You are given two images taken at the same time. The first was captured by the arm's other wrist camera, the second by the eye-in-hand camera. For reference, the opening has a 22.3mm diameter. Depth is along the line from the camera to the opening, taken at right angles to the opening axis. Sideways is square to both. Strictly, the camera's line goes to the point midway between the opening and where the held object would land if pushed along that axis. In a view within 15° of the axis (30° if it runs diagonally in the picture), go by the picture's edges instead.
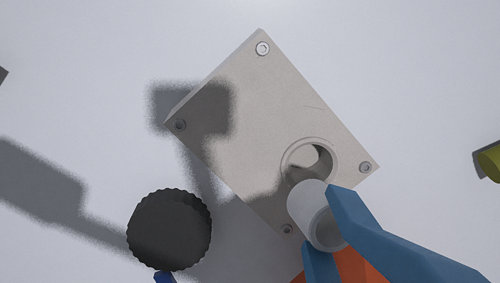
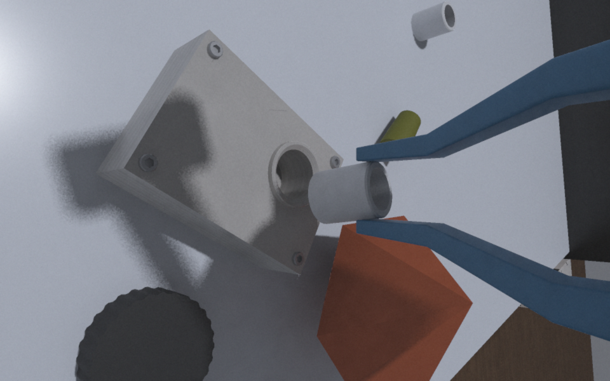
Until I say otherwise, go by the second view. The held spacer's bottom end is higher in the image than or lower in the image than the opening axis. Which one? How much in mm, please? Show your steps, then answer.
Leading end at x=323, y=197, opening at x=298, y=174
Gap along the axis ≈ 15.7 mm
Pushed straight in, it lands at x=297, y=198
Its miss has a component of 23.9 px down in the image
Scale that way ≈ 2.28 px/mm
Offset = 23.9 / 2.28 = 10.5 mm
Answer: 10.5 mm lower
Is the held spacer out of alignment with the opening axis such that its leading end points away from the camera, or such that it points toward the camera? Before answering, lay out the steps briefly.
If it were straight, the held spacer would be seen about 47° from end-on
It's seen about 56° from end-on
Its tail end leans 56 - 47 = 9° away from the camera, so its leading end points toward the camera
Answer: toward
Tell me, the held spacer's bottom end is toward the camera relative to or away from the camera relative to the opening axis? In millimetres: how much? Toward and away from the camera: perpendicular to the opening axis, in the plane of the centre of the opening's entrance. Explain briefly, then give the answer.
The second view: leading end at x=323, y=197, opening at x=298, y=174
The first view: leading end at x=309, y=201, opening at x=311, y=167
Let g be the gap along the axis, d the offset away from the second view's camera, and s the offset downward in the second view
s ≈ 10.5 mm
In the second view it looks 9.6 mm out along the axis: 0.68 g + 0.73 d - 0.03 s = 9.6
In the first view it looks -8.0 mm across the axis (right is positive): 0.73 d - 0.69 s = -8.0
Solving: g = 15.7 mm, d = -1.0 mm
Answer: 1.0 mm toward
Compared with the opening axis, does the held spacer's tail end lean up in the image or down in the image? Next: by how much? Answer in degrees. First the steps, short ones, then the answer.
Leading end at x=323, y=197
20 mm back along its center line: x=367, y=191
If it were straight, that would be at x=362, y=196
The difference has a component of 5.2 px up in the image
At about 2.65 px/mm, that's 5.2 / 2.65 = 2.0 mm
Its tail end leans asin(2.0 / 20) = 6° that way, so its leading end points down in the image
Answer: 6° up
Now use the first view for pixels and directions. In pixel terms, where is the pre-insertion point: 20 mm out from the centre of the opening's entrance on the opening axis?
x=321, y=185
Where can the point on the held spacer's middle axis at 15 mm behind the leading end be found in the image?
x=323, y=216
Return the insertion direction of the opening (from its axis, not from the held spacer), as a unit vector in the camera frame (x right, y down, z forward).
[-0.05, -0.33, 0.94]
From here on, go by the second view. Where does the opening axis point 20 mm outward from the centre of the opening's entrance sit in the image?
x=332, y=171
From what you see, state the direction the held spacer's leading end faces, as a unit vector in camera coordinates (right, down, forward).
[-0.80, 0.14, 0.59]
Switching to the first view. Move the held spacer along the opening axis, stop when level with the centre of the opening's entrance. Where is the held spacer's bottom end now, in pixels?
x=302, y=185
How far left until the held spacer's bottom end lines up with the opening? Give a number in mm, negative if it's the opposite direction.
-7.7
